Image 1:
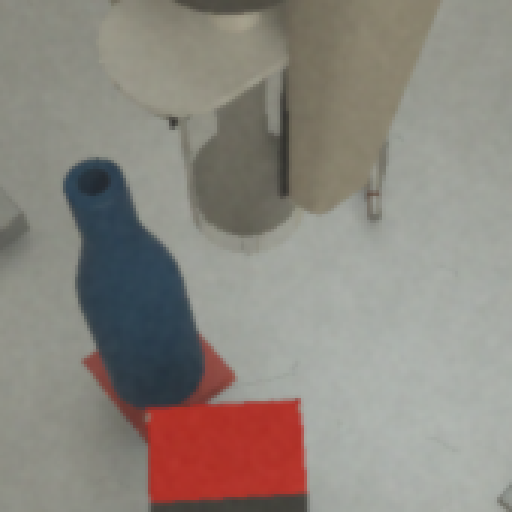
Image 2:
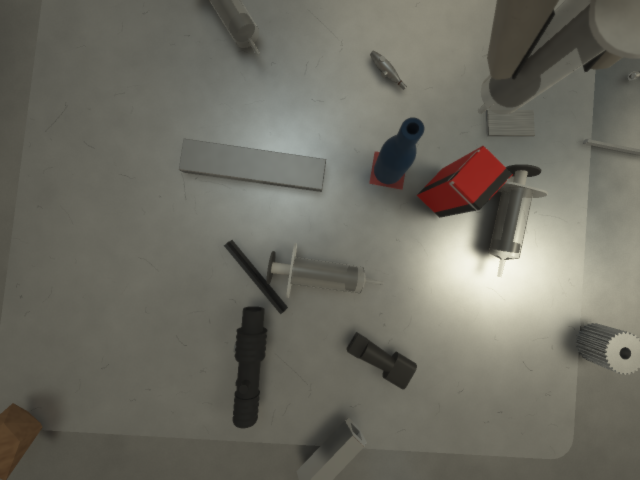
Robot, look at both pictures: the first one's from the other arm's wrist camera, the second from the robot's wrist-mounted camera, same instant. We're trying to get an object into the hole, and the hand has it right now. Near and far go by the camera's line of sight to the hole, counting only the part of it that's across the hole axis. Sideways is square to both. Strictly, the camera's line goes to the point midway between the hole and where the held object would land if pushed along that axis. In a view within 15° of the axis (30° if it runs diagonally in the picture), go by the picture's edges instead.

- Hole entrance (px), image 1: (93, 181)
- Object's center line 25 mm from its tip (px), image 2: (516, 81)
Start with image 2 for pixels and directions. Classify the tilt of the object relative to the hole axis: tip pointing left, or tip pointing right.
Left
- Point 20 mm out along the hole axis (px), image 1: (70, 114)
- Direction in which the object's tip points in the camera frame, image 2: [-0.03, 0.04, 1.00]
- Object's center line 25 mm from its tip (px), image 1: (245, 176)
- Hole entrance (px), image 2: (412, 128)
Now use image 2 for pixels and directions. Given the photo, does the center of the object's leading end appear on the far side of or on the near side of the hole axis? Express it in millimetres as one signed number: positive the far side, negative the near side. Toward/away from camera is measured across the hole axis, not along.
+27
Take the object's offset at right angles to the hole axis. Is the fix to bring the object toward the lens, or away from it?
Toward the lens, 27 mm.
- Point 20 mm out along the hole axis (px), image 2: (424, 108)
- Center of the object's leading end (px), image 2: (480, 110)
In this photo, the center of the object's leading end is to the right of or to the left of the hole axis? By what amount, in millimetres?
Right, 21 mm
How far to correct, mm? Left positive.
21 mm
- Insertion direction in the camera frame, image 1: [0.05, 0.47, 0.88]
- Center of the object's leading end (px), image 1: (251, 249)
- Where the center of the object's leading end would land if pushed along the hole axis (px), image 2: (480, 111)
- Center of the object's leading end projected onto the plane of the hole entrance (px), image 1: (251, 250)
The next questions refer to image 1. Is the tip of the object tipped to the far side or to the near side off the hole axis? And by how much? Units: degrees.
Far side, 5°
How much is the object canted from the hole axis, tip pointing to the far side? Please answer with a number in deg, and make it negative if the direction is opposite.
+5
